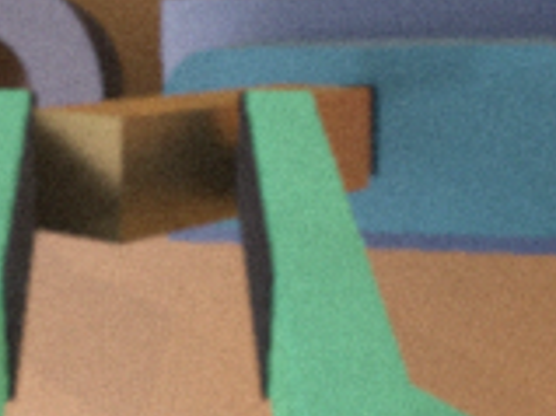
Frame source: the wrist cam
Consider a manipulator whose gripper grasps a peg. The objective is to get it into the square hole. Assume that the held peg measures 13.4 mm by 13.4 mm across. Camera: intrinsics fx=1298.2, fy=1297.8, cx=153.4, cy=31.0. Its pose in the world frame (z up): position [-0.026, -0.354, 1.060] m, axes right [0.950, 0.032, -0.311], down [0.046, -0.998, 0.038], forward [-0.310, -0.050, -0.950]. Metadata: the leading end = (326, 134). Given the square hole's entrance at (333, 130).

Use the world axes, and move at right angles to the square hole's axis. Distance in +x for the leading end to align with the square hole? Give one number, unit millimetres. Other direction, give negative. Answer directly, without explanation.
-2
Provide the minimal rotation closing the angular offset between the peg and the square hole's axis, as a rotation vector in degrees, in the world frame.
[0, 21, 0]
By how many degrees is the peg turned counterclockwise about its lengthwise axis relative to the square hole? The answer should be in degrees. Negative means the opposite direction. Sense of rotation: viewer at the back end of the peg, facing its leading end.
-2
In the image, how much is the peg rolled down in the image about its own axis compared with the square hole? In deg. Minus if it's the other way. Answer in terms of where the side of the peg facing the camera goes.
2
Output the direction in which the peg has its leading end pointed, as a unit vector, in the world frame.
[0.36, 0.01, -0.93]
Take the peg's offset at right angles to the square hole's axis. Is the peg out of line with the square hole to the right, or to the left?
right
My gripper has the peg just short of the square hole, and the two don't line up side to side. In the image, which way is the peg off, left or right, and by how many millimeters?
Right, 2 mm
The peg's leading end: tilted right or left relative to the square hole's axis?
Right
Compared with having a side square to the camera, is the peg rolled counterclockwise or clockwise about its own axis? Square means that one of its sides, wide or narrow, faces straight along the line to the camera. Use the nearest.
Clockwise
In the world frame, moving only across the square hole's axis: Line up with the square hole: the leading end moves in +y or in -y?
-y
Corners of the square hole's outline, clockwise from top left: (286, 84), (378, 84), (380, 177), (288, 175)
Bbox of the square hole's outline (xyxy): [286, 84, 380, 177]
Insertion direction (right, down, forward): [0.31, -0.04, 0.95]
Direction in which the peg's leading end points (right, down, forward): [0.64, -0.03, 0.77]
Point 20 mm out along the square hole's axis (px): (306, 146)
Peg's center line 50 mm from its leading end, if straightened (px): (234, 190)
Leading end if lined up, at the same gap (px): (311, 143)
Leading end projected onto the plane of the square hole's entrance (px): (346, 122)
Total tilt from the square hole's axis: 21°
